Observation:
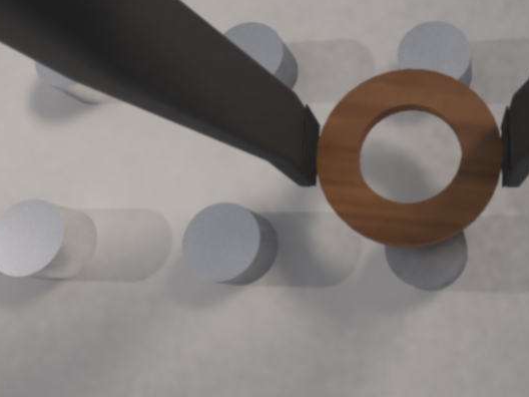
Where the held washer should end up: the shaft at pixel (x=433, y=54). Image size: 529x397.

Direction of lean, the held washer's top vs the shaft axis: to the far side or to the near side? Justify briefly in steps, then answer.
If it were straight, the held washer would be seen about 18° from end-on
It's seen about 20° from end-on
Its top leans 20 - 18 = 2° to the far side, so its bottom points to the near side
Answer: far side
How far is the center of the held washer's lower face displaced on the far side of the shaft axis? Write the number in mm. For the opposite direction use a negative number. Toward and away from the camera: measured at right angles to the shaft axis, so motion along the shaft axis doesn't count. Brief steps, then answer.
Bottom at (410, 157), shaft at (433, 54)
Gap along the axis ≈ 13.4 mm
Pushed straight on, it lands at (416, 169)
Its miss has a component of 105.2 px to the near side
Scale that way ≈ 2.75 px/mm
Offset = 105.2 / 2.75 = 38.3 mm
Answer: -38.3
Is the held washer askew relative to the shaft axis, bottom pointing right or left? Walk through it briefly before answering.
Bottom at (410, 157)
10 mm back along its center line: (407, 146)
If it were straight, that would be at (406, 147)
The difference has a component of 1.4 px right
At about 3.46 px/mm, that's 1.4 / 3.46 = 0.4 mm
Its top leans asin(0.4 / 10) = 2° that way, so its bottom points left
Answer: left
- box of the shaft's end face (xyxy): [397, 21, 470, 88]
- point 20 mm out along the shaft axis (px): (427, 24)
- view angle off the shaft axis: 28°
